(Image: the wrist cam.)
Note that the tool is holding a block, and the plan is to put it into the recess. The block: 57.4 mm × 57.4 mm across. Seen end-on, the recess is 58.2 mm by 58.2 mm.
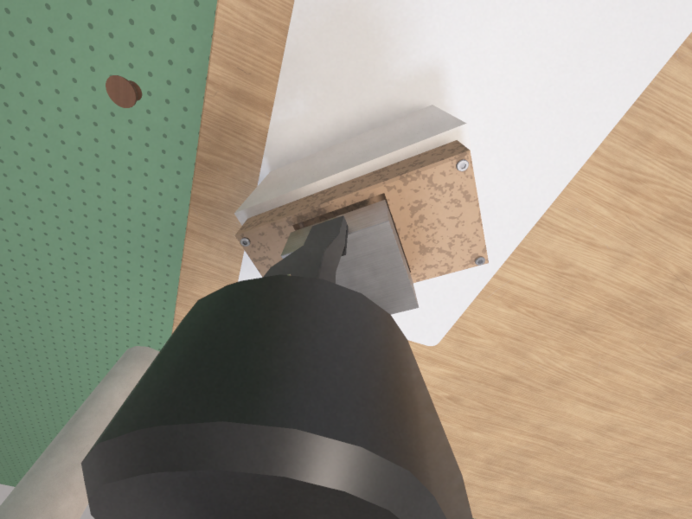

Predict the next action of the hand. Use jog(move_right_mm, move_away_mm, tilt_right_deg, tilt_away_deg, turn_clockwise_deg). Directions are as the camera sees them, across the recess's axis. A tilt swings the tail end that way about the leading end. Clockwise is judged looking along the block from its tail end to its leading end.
jog(-0.2, 0.0, 0, 0, 0)
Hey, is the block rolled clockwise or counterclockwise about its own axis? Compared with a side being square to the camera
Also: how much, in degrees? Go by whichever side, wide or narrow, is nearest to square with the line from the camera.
22 degrees counterclockwise
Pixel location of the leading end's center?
(353, 256)
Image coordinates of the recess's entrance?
(353, 249)
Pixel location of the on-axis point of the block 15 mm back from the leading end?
(353, 271)
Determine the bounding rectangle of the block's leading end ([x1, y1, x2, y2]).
[290, 199, 412, 302]
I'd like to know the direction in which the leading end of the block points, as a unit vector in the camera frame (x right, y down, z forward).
[0.06, -0.54, 0.84]
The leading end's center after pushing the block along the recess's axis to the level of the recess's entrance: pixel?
(354, 249)
